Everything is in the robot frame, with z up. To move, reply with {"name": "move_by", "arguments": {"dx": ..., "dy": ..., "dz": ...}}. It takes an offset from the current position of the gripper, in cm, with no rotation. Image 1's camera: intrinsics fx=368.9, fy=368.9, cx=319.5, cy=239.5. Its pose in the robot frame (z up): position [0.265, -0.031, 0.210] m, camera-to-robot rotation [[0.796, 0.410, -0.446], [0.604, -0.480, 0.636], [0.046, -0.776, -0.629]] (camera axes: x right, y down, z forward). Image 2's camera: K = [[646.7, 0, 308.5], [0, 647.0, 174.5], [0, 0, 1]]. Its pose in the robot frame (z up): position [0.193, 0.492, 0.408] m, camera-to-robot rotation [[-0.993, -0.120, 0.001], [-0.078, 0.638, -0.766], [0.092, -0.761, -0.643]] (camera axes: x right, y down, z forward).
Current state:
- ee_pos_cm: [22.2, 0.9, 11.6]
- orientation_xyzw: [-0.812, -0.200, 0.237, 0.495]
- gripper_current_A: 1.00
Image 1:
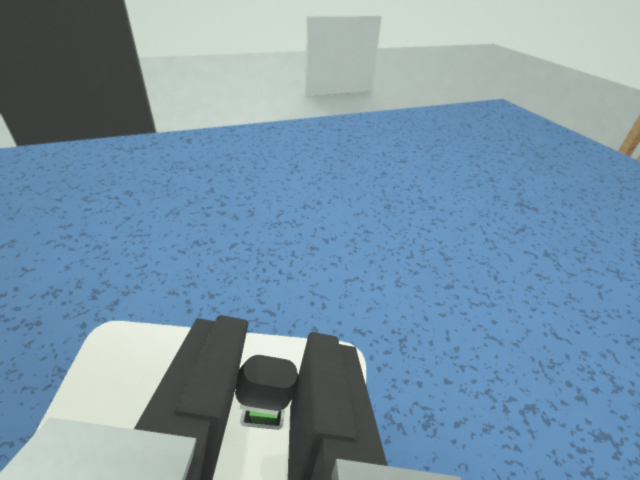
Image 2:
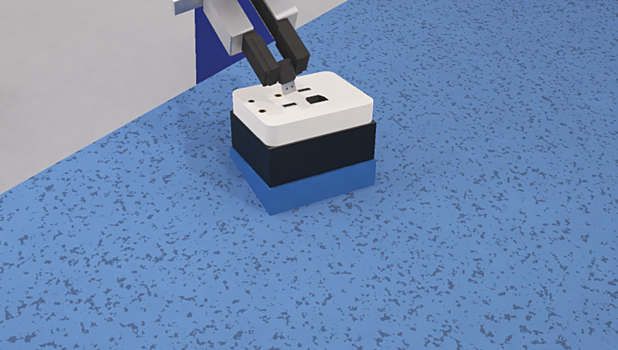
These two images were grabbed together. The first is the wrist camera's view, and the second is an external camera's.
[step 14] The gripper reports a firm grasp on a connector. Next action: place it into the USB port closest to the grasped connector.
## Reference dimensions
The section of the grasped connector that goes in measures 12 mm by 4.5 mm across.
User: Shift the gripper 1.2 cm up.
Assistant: {"name": "move_by", "arguments": {"dx": 0.0, "dy": 0.0, "dz": 1.2}}
